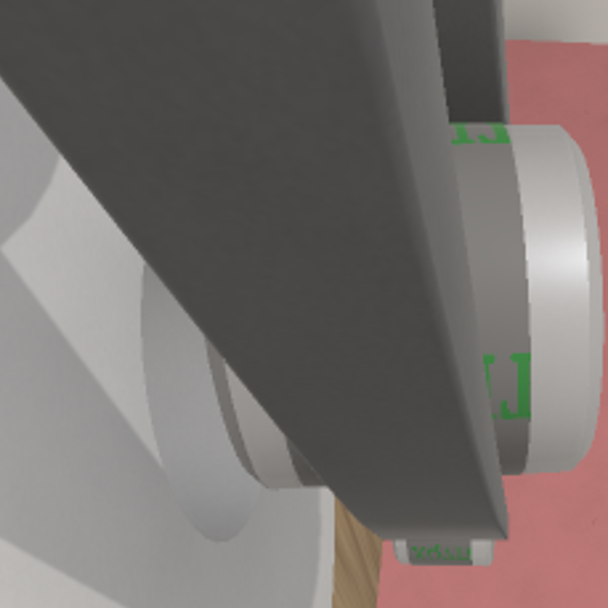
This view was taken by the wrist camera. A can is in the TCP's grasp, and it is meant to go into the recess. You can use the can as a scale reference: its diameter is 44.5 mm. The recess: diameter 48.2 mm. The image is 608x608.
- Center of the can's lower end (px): (235, 318)
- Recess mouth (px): (218, 368)
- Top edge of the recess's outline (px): (202, 179)
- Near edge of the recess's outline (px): (143, 372)
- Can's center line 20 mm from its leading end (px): (391, 313)
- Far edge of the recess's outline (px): (269, 366)
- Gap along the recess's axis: 0.49 cm
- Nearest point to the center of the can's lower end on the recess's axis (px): (253, 369)
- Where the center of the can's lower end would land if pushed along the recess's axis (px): (197, 317)
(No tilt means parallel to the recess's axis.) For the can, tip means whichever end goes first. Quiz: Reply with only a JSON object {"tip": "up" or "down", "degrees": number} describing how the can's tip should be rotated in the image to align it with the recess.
{"tip": "up", "degrees": 4}
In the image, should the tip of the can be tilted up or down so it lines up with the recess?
up
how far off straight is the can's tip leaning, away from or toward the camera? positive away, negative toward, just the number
-8°
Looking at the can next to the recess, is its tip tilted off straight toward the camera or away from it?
Its tip is tilted off toward the camera.
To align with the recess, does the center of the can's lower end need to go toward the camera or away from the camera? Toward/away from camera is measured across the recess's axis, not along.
Away
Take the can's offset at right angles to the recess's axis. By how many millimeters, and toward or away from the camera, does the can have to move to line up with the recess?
6.2 mm away from the camera.
